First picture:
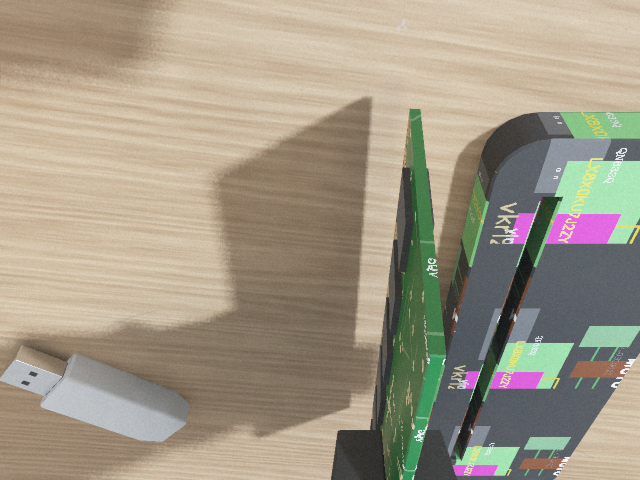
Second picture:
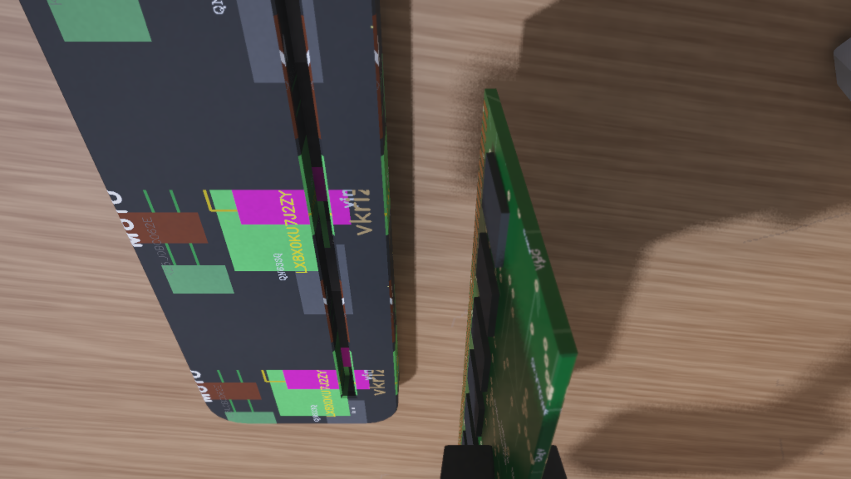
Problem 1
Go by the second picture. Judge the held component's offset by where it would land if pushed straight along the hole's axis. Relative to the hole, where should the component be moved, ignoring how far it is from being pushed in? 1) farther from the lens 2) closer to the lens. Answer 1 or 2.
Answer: 2

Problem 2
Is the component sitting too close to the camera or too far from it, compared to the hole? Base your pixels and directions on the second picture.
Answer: Too far

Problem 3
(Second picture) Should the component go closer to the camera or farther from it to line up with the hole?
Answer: Closer

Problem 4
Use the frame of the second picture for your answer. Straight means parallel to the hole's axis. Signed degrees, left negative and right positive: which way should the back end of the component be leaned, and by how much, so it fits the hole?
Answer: -4.2°

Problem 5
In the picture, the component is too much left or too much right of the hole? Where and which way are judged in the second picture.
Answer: Too much right

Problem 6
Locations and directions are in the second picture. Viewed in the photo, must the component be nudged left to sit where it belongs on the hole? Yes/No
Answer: Yes

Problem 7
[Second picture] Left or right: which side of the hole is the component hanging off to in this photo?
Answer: right
